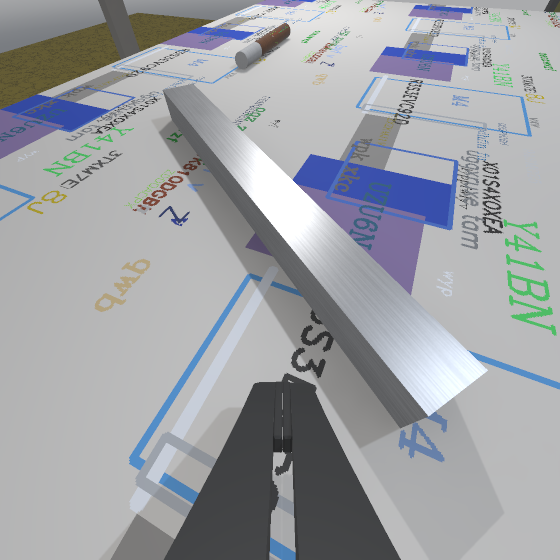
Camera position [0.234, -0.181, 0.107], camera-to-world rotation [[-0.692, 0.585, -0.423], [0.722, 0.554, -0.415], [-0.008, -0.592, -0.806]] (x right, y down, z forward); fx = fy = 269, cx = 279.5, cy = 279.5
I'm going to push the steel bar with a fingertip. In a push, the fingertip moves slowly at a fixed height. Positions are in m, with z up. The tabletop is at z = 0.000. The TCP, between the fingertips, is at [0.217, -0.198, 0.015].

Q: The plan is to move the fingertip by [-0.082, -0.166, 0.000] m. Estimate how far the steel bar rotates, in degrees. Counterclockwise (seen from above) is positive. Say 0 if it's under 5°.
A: 0
